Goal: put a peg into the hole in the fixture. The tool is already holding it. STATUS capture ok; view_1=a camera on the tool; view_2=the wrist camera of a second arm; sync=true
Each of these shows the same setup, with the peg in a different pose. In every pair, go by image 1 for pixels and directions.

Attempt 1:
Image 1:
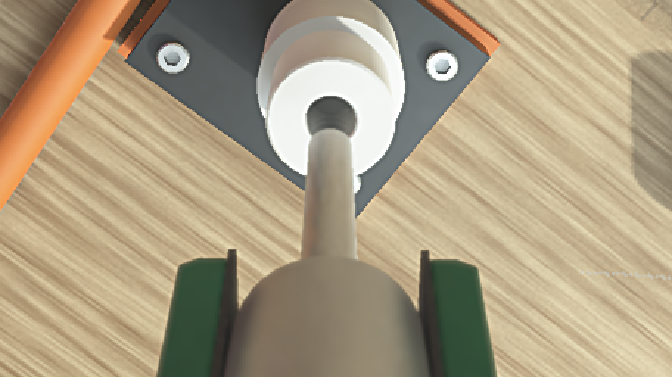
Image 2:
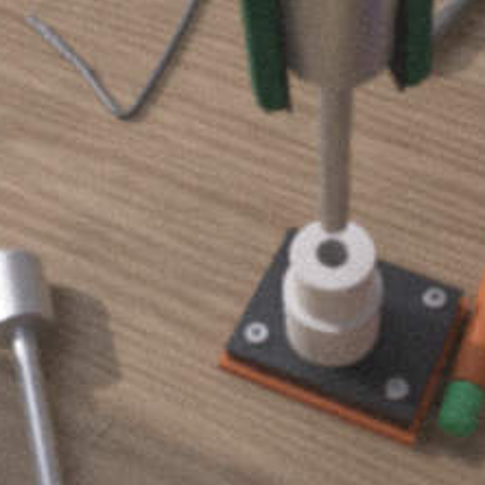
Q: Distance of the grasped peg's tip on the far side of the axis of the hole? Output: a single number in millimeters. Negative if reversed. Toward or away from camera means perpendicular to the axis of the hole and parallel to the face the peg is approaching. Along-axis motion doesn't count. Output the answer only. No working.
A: 0

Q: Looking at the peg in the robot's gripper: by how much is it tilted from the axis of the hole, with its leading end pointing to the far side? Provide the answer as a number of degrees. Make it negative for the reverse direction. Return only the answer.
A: 0

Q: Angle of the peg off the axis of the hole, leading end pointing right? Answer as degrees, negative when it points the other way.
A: 0

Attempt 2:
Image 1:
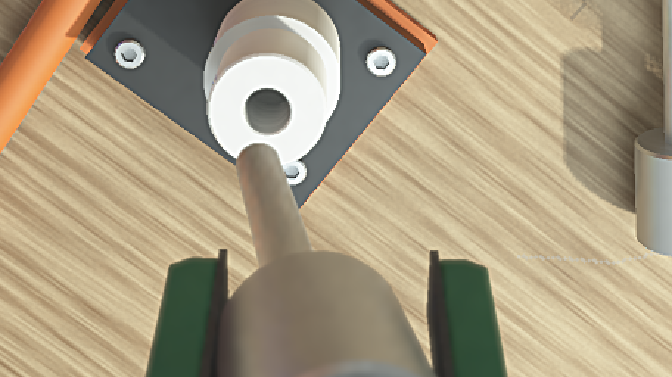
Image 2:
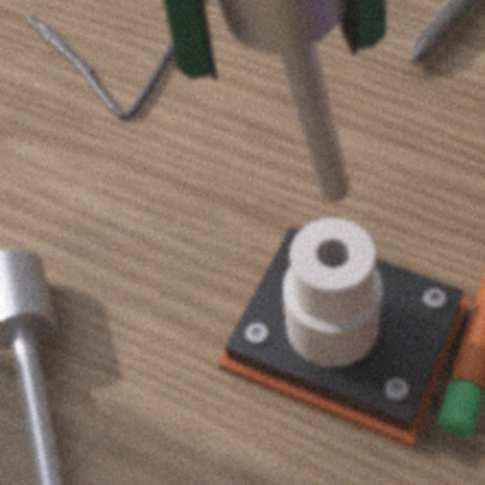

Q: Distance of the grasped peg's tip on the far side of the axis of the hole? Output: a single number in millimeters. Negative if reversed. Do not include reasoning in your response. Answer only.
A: -1

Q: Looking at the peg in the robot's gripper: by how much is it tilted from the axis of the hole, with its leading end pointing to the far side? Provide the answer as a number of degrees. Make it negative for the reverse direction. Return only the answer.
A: +4

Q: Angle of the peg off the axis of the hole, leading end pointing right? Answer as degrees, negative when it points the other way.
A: -9

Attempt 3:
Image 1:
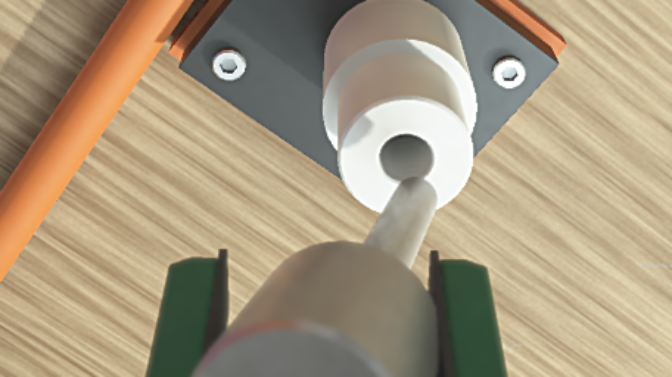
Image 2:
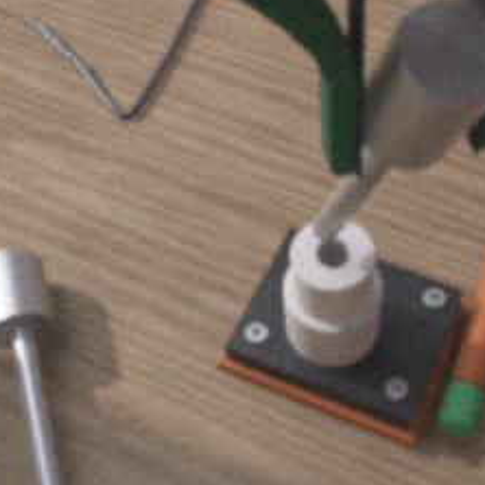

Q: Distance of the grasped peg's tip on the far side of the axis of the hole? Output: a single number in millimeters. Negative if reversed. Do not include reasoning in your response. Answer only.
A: +3

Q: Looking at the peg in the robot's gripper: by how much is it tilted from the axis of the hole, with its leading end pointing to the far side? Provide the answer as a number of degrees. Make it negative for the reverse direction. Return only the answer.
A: +17

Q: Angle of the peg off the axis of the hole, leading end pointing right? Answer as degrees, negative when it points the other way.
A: +9

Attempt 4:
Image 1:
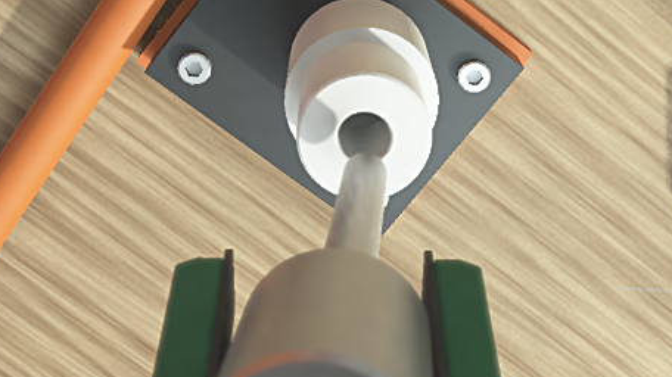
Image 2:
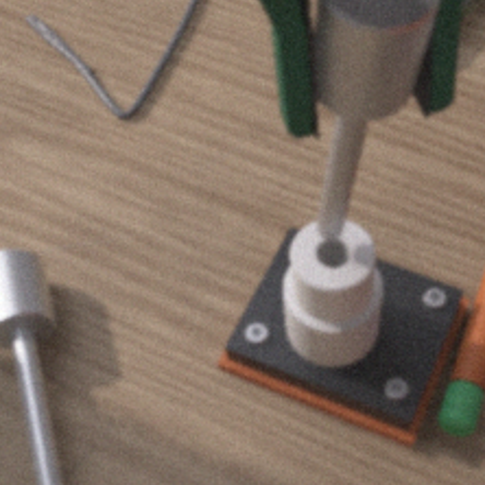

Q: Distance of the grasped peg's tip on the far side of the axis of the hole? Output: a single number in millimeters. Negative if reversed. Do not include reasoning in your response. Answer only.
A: +3

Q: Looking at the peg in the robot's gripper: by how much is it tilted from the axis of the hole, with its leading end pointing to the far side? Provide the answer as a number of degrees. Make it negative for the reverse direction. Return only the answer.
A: +5

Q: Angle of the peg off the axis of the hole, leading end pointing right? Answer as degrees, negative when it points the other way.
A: +4

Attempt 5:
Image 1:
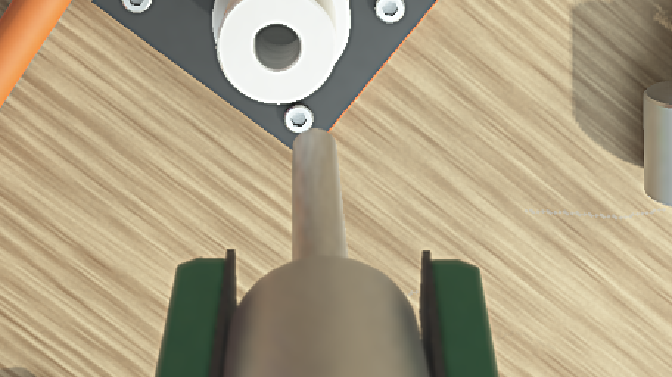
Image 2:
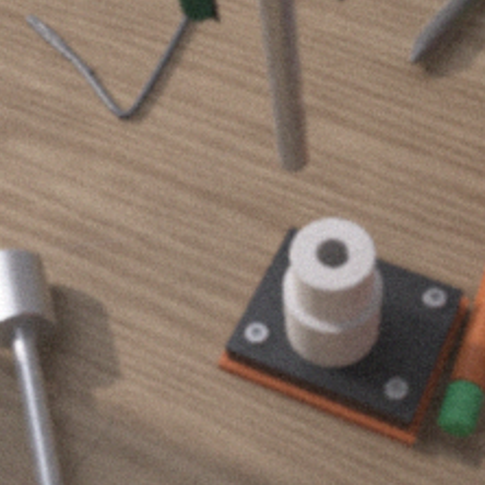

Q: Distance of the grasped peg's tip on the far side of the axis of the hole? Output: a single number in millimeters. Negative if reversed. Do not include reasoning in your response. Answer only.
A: +5

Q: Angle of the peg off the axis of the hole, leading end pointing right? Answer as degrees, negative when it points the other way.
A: -2
